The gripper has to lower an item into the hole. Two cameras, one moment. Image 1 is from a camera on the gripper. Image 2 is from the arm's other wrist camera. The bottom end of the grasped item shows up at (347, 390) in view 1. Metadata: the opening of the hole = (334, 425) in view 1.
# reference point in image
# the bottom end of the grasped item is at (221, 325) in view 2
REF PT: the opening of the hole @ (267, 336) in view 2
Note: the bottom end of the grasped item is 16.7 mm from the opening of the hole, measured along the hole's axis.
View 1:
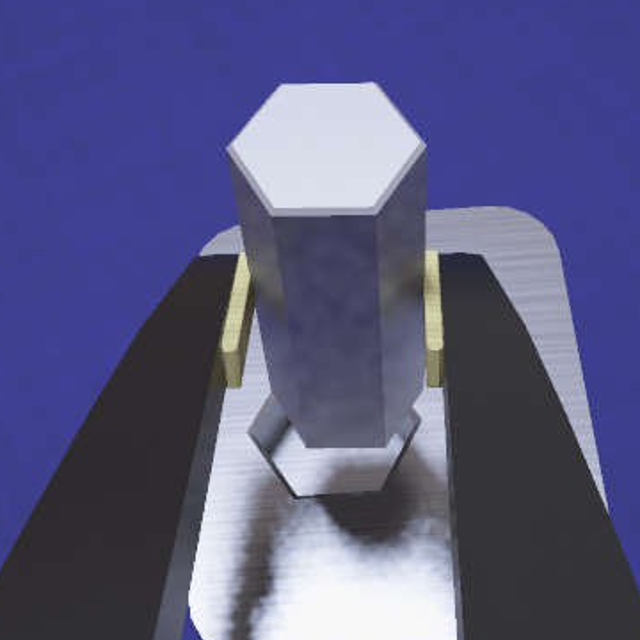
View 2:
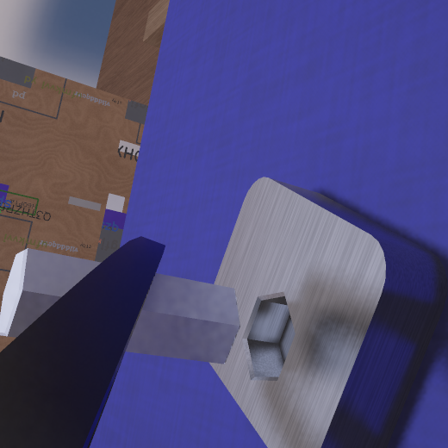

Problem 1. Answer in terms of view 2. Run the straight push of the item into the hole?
No. Roll the item 4° counterclockwise, as seen from its back end. Move the item 4 mm to the far side. Then slide it straight in.
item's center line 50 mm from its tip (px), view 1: (327, 157)
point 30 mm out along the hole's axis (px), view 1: (324, 321)
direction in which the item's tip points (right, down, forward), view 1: [0.03, 0.57, 0.82]
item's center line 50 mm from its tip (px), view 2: (21, 293)
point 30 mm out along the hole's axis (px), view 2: (167, 320)
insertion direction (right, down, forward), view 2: [0.84, 0.25, 0.48]
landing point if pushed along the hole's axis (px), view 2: (275, 334)
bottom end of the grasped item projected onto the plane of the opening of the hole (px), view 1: (351, 445)
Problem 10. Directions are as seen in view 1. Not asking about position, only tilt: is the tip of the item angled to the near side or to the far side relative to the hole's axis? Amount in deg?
near side, 1°
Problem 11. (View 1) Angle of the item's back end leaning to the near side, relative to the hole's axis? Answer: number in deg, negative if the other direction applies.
-1
